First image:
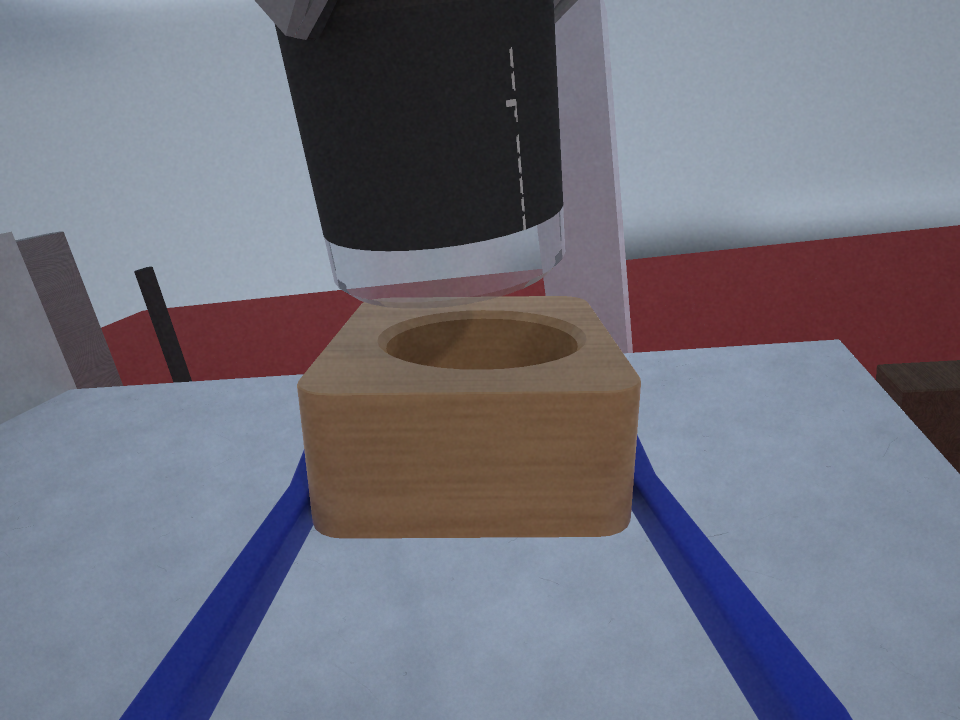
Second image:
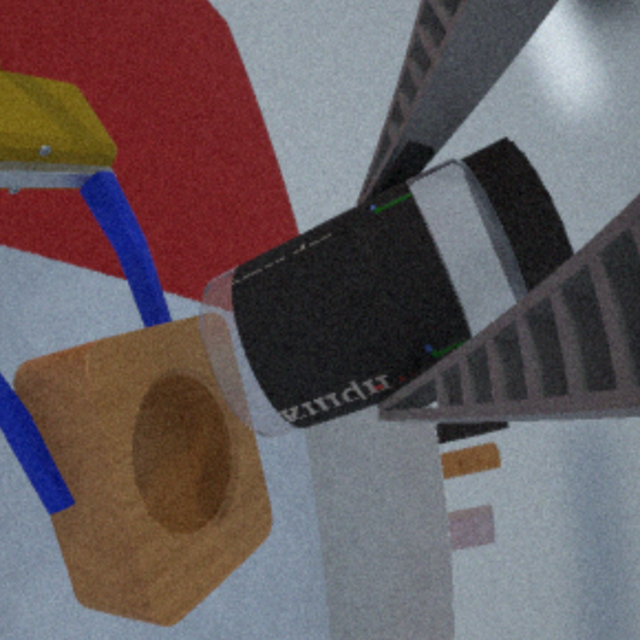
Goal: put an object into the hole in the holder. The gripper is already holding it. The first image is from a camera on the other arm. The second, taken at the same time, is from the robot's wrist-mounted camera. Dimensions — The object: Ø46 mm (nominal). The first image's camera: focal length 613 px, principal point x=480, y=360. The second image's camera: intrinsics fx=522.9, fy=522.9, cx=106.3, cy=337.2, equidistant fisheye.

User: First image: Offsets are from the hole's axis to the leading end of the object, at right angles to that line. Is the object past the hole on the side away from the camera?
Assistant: No
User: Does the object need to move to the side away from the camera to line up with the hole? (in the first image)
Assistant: Yes
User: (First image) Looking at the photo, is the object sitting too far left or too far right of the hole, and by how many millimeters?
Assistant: Too far left, 7 mm
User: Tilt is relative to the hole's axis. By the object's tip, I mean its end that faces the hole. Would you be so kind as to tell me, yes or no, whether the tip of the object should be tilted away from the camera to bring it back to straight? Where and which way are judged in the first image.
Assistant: No
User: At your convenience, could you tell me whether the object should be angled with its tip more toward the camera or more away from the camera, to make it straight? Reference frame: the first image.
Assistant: Toward
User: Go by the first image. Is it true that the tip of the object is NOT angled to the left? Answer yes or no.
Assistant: yes
